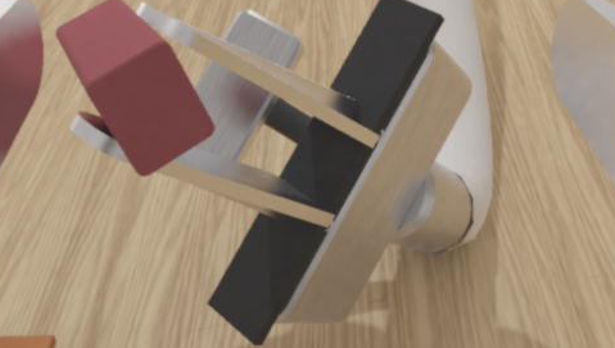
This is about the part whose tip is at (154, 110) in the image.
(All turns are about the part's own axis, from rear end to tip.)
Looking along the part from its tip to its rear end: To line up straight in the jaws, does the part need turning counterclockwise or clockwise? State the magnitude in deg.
30° counterclockwise
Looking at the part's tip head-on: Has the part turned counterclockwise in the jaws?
no
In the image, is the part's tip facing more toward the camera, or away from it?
toward
